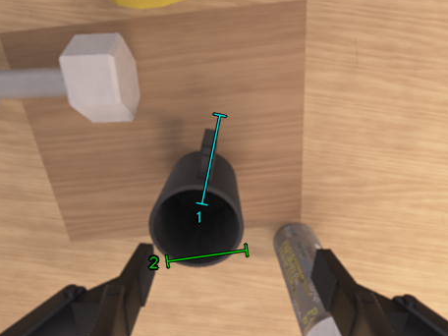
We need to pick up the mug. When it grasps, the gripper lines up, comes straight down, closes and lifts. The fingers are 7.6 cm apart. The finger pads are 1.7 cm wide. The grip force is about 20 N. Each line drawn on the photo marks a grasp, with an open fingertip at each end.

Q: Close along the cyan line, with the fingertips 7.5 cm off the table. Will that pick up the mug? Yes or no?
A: Yes
